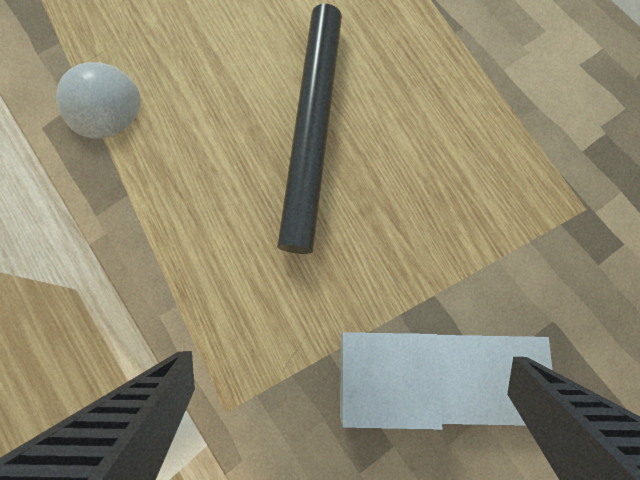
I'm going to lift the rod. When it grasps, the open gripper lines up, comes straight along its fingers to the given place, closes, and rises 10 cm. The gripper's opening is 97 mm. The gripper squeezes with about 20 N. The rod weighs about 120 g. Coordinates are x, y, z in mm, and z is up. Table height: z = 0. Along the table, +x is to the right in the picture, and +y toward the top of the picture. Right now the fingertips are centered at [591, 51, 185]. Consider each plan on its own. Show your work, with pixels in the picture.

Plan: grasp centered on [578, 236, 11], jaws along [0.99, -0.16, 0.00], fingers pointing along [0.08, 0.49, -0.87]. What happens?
Open fingertips: [259, 119] and [373, 136]
Their height above the table: 11 mm
Way in: clear.
The fingers overlap it by 24 mm from their tips.
Width at the pads: 27 mm
Once gripped, the pads press on it head-on.
Weight: about 120 g
Center of mass: [312, 123]
The pads can hold that.
Answer: It's held firmly, and lifts cleanly.

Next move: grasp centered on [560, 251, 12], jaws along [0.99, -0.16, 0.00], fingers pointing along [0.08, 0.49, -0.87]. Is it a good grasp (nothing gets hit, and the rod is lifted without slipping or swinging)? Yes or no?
Open fingertips: [238, 102] and [351, 119]
Their height above the table: 12 mm
Way in: clear.
The fingers overlap it by 21 mm from their tips.
Width at the pads: 28 mm
Once gripped, the pads press on it head-on.
Weight: about 120 g
Center of mass: [312, 123]
The pads can hold that.
Answer: Yes

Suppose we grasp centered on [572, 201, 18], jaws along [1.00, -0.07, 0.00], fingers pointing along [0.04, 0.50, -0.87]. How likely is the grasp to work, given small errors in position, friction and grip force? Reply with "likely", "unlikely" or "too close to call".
Open fingertips: [248, 157] and [368, 165]
Their height above the table: 18 mm
Way in: clear.
The fingers overlap it by 15 mm from their tips.
Width at the pads: 27 mm
Once gripped, the pads press on it about 5° from head-on.
Weight: about 120 g
Center of mass: [312, 123]
The pads can hold that.
Answer: likely

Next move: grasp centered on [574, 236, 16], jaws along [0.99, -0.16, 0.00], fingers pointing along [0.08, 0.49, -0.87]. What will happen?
Open fingertips: [254, 115] and [369, 132]
Their height above the table: 16 mm
Way in: clear.
The fingers overlap it by 18 mm from their tips.
Width at the pads: 27 mm
Once gripped, the pads press on it about 5° from head-on.
Weight: about 120 g
Center of mass: [312, 123]
The pads can hold that.
Answer: It's held firmly, and lifts cleanly.

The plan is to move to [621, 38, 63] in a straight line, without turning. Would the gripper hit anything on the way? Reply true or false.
Path of the gripper's tip: [351, 373] to [387, 381]
Height above the table: 185 mm to 63 mm
Nothing is in the way.
Answer: false

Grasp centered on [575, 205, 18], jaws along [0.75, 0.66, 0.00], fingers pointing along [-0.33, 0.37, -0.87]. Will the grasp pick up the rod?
Open fingertips: [266, 194] and [357, 121]
Their height above the table: 18 mm
Way in: clear.
The fingers overlap it by 15 mm from their tips.
They meet a corner or a slope.
That's too steep for friction to hold.
Answer: No
